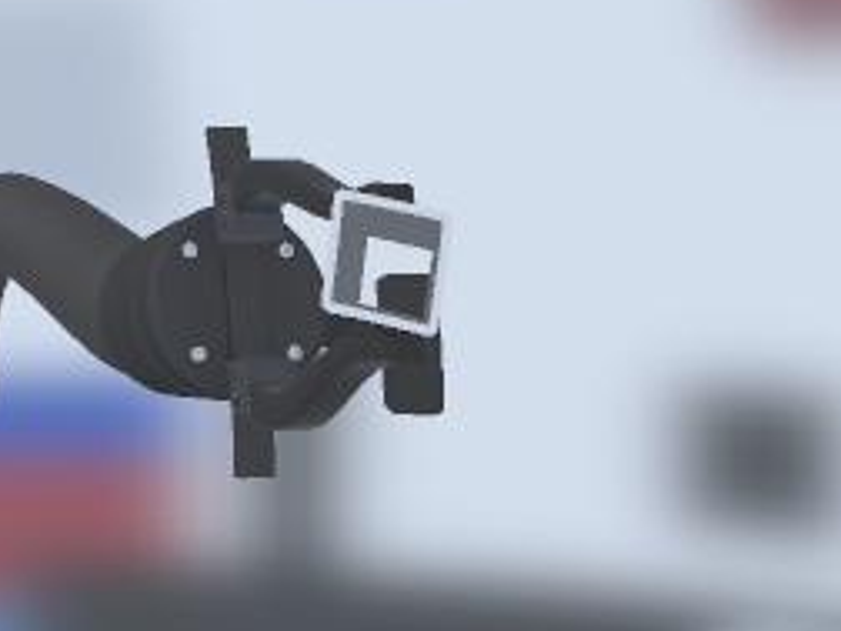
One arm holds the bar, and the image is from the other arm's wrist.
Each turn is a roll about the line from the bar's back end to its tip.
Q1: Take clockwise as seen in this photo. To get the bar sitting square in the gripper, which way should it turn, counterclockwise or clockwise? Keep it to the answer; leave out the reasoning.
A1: counterclockwise

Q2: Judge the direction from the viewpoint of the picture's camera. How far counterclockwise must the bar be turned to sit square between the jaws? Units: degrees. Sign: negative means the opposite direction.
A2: 13

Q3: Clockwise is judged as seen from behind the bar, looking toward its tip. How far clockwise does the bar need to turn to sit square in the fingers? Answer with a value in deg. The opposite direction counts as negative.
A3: 13

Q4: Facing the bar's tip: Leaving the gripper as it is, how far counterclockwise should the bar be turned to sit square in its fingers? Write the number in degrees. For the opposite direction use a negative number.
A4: 13
